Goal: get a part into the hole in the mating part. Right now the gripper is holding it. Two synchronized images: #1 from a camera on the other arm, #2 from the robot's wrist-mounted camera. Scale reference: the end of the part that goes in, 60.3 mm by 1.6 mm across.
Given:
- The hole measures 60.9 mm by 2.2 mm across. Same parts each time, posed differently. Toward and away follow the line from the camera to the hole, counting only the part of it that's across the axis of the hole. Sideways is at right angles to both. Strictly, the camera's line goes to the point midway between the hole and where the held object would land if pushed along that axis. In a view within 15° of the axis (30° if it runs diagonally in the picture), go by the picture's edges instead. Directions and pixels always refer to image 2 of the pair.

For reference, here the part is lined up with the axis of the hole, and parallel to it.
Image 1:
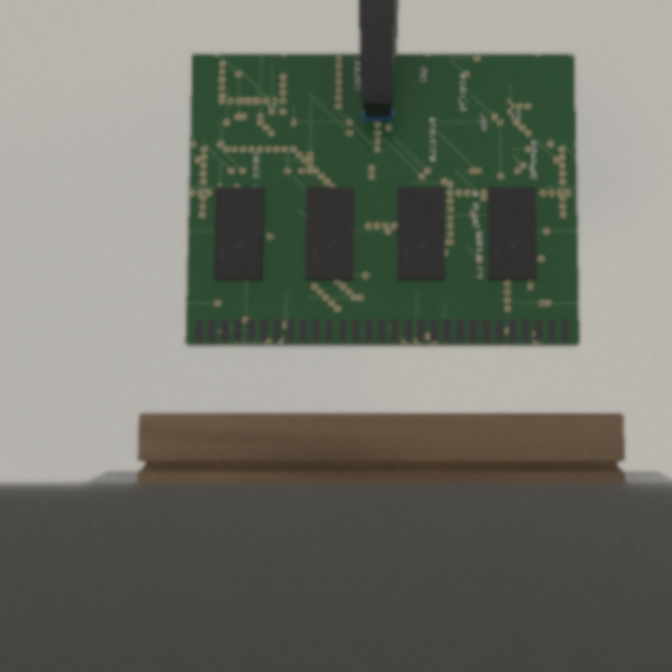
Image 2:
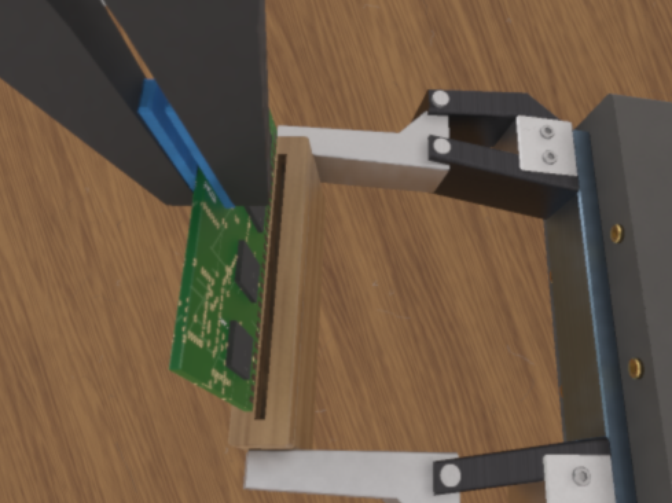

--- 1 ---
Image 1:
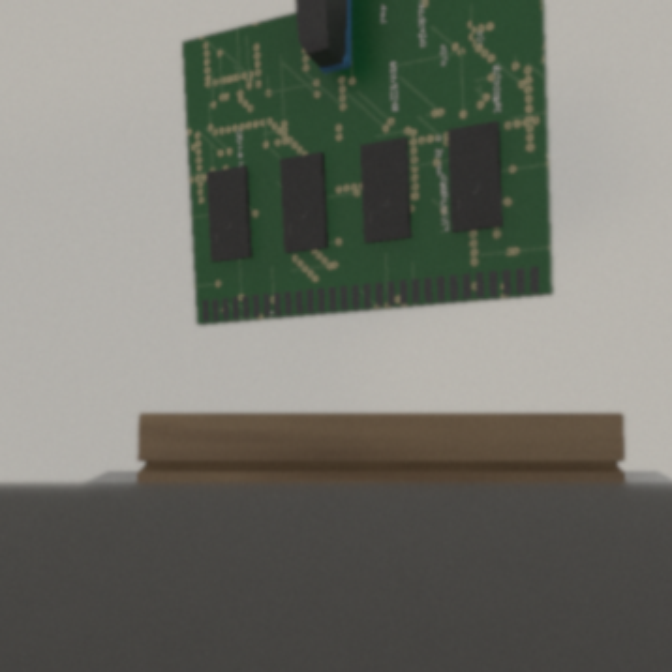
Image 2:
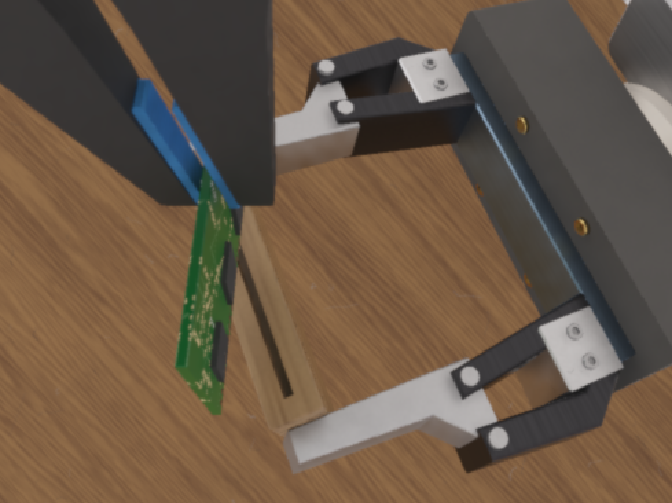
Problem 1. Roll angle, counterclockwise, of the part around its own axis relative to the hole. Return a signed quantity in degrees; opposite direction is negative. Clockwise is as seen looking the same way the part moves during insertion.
-24
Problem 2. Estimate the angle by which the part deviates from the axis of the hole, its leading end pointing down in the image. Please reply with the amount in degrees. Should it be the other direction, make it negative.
+1
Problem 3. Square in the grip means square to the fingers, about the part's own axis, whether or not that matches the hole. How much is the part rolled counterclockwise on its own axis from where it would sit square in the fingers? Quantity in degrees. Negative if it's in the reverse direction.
0
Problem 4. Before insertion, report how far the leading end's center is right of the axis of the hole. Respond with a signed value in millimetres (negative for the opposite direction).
+1.5
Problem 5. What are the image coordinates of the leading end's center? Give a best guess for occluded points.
x=234, y=262

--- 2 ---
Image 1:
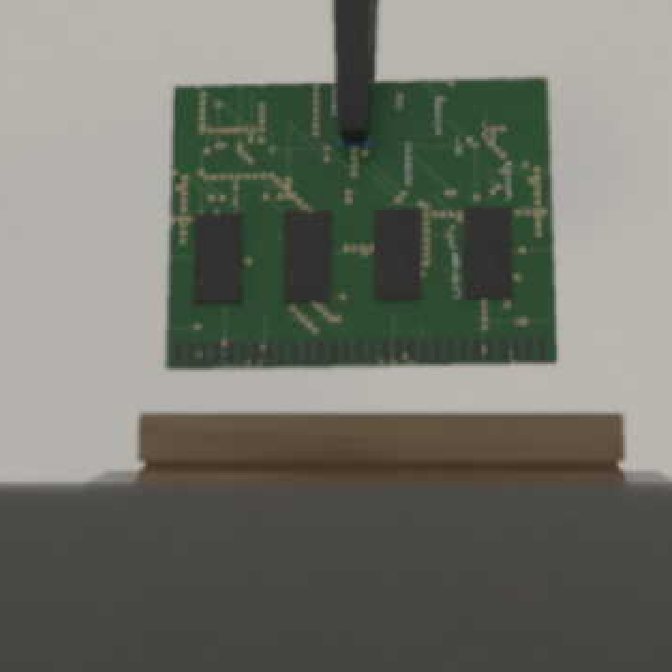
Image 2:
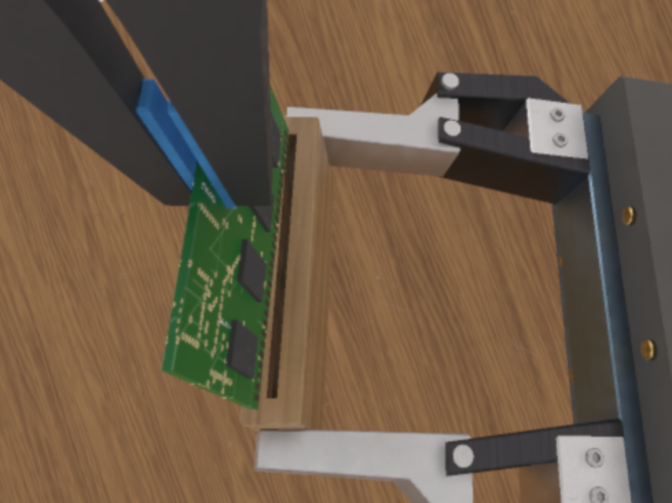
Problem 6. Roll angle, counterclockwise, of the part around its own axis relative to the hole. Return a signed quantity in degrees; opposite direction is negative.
-2
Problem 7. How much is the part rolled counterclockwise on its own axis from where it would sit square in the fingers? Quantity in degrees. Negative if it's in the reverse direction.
-2
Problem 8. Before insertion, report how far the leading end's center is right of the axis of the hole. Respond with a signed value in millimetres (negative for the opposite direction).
-2.5
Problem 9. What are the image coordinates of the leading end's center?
x=271, y=258

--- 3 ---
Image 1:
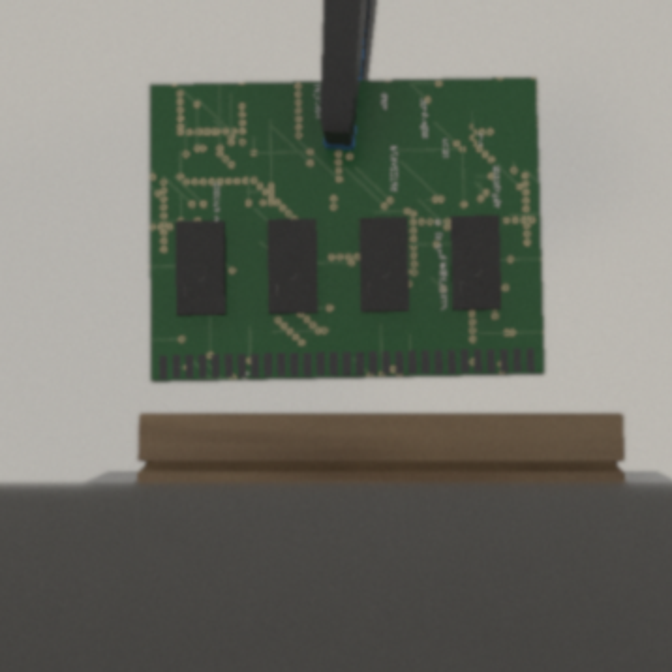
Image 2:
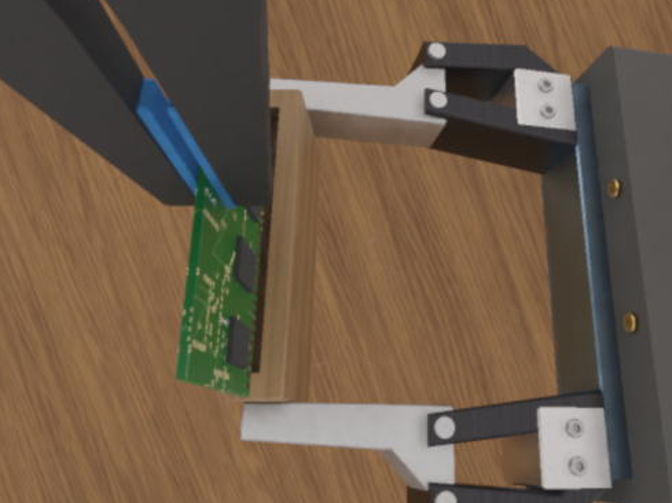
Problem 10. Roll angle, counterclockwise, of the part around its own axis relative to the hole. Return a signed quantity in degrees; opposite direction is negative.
0
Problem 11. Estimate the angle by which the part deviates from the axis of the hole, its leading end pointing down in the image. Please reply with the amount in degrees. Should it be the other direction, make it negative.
-1
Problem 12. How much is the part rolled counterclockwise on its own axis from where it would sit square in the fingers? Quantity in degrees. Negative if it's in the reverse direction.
0
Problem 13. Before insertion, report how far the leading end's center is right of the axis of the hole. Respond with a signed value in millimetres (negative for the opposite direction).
-0.2
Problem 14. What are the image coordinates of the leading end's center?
x=257, y=246

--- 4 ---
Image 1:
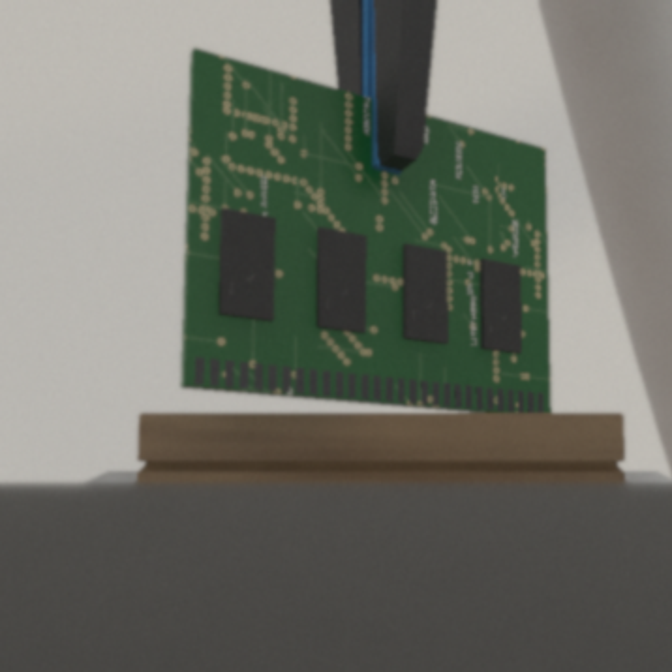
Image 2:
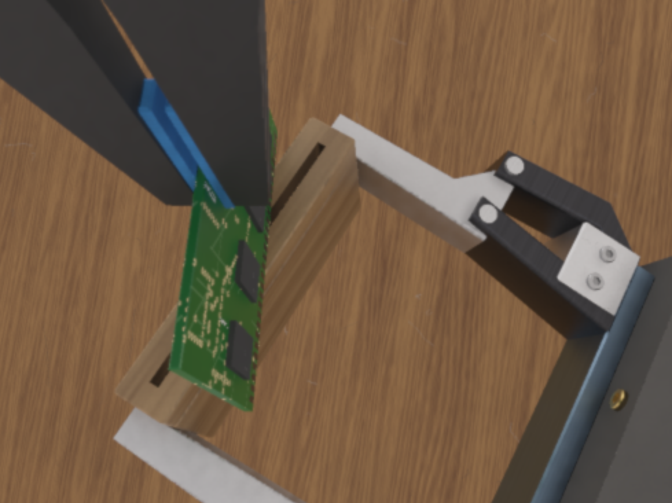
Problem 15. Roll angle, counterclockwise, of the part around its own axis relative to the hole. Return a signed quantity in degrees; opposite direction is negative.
+29
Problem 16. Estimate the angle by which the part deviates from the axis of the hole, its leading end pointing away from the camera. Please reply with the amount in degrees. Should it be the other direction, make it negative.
-1
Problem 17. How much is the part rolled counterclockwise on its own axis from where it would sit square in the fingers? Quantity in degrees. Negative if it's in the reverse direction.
0
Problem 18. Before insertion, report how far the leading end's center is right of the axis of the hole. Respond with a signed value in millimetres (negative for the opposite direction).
+2.8
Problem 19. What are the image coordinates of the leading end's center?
x=262, y=259

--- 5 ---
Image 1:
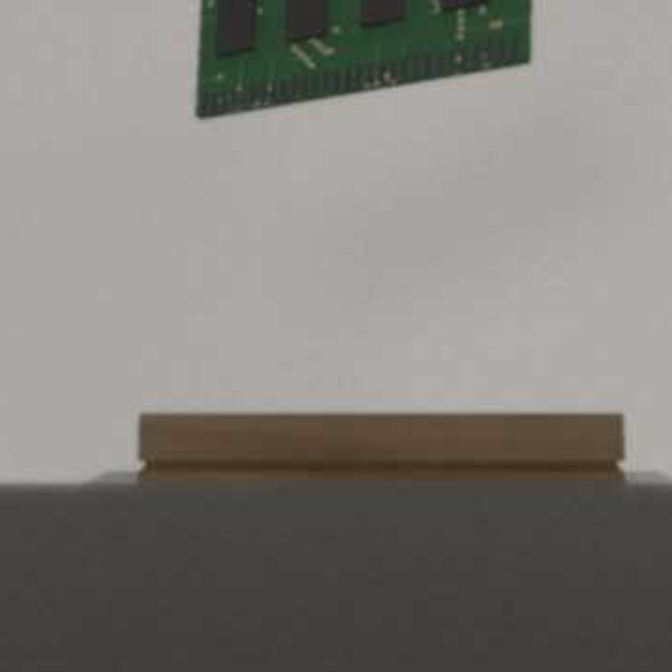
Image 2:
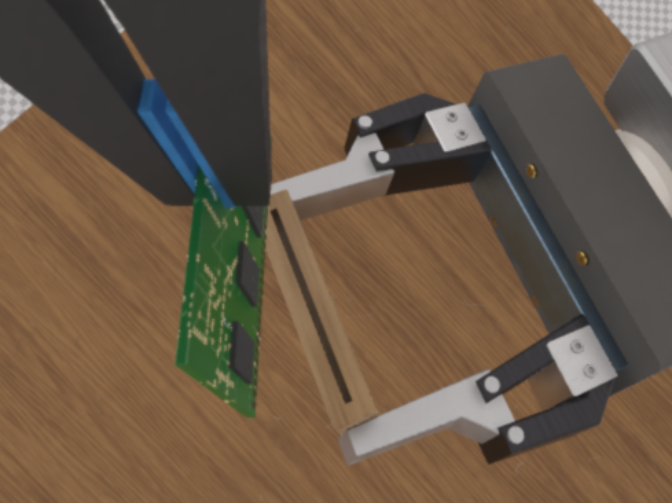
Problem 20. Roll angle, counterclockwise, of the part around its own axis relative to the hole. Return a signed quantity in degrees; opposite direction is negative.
-22
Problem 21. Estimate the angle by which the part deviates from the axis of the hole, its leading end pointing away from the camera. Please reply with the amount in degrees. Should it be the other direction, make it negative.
-2
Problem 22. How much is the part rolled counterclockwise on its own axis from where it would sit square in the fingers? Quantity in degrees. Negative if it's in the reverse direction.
+2
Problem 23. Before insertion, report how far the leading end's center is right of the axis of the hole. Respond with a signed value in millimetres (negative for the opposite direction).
-6.0
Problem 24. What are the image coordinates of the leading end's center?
x=260, y=265
